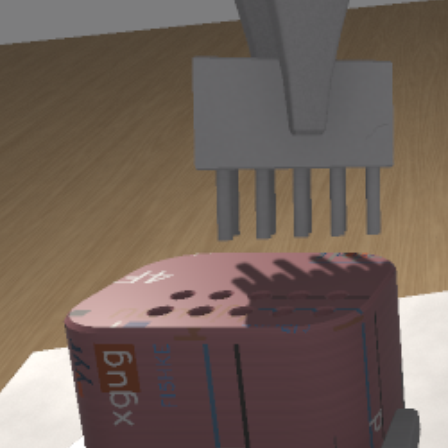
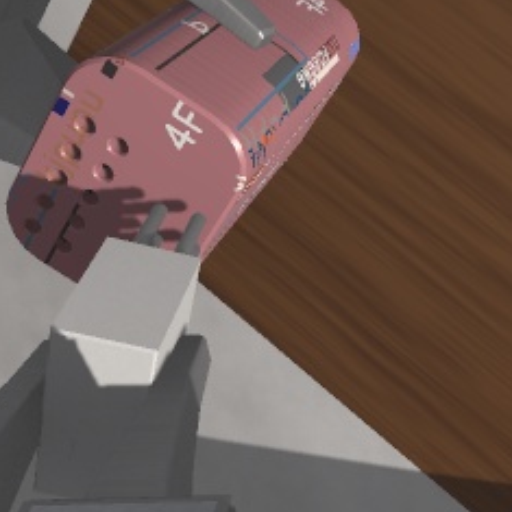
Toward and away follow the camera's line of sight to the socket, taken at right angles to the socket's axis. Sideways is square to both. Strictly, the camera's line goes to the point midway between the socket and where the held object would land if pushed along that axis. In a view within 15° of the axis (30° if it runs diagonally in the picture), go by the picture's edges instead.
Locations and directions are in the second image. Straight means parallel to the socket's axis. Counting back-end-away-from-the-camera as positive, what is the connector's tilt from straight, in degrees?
-2 degrees

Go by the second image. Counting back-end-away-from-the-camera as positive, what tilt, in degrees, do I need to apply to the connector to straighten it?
2 degrees

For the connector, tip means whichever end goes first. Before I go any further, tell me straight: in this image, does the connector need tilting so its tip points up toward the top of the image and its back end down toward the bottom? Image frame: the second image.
No

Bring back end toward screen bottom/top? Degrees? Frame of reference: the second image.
Toward screen top, 10°

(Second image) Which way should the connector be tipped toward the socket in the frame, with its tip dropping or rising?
dropping

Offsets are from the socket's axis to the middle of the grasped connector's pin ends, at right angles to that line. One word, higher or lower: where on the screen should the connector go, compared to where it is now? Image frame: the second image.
higher

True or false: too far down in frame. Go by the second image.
True

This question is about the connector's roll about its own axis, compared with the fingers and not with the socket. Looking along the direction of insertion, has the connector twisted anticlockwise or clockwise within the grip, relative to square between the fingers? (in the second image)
clockwise

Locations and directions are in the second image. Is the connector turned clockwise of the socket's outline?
No.

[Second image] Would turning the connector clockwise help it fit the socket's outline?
Yes.

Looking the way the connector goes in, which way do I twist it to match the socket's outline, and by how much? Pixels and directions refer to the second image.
Clockwise, 16°

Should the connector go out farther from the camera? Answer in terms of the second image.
Yes

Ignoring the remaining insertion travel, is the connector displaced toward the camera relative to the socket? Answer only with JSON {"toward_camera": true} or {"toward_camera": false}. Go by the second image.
{"toward_camera": true}

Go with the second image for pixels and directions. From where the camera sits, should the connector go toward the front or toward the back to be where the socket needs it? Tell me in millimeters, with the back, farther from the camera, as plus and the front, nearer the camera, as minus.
+3.5 mm
